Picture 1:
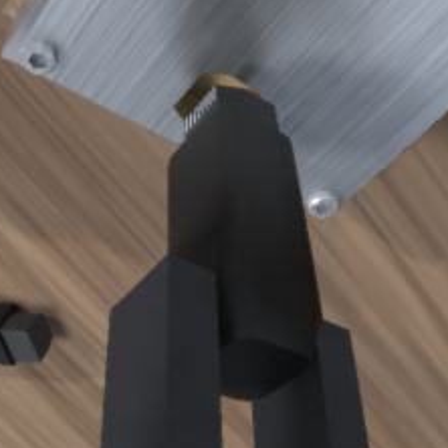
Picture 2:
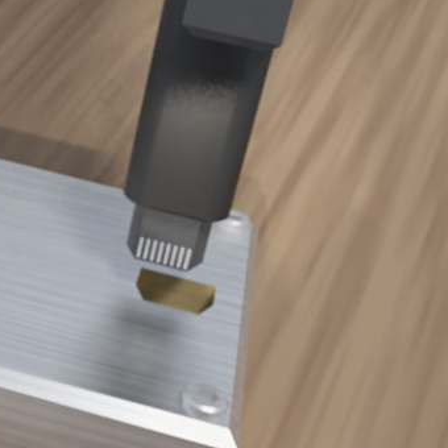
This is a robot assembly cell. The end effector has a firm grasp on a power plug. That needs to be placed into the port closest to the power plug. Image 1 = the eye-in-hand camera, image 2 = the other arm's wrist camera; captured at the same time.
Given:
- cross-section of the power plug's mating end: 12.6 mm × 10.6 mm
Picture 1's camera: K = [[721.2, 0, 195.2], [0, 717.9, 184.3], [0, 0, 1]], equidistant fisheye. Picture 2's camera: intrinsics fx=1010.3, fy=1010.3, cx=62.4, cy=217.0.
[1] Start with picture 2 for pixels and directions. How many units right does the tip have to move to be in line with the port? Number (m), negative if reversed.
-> 0.0032

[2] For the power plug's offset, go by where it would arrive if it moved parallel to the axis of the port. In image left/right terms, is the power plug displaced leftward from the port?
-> Yes

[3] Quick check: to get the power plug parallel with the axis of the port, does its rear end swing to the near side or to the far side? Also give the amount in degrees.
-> near side, 1°

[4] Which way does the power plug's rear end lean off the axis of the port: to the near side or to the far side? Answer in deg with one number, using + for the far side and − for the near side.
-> 1
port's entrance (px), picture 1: (213, 104)
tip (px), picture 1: (226, 115)
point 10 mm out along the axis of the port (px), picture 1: (215, 140)
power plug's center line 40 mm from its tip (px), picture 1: (243, 312)
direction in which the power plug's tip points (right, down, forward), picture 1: [-0.03, -0.69, 0.72]
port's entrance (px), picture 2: (175, 291)
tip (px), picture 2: (164, 251)
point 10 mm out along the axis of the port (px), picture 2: (188, 238)
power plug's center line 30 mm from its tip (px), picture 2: (207, 76)
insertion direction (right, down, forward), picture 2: [-0.17, 0.89, 0.43]
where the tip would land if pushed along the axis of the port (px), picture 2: (155, 287)
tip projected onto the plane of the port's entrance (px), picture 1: (224, 91)
